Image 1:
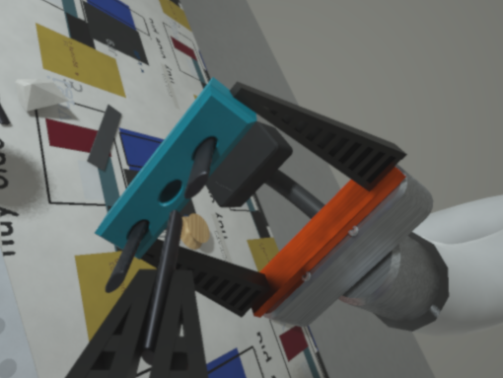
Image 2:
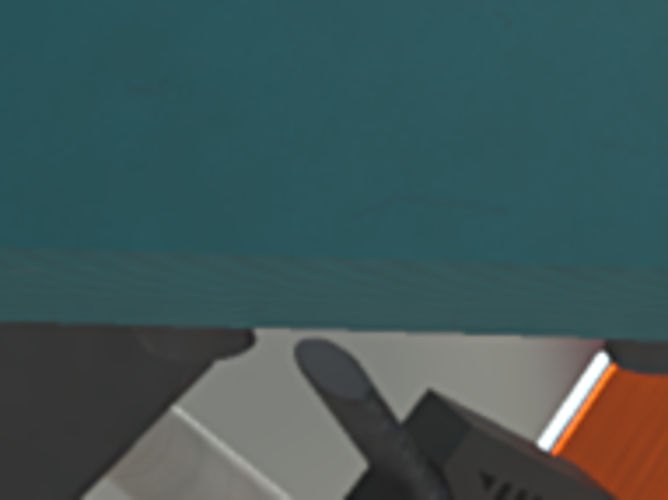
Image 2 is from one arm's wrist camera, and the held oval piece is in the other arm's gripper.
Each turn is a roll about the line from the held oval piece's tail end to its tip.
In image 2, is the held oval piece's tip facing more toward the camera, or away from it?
Toward
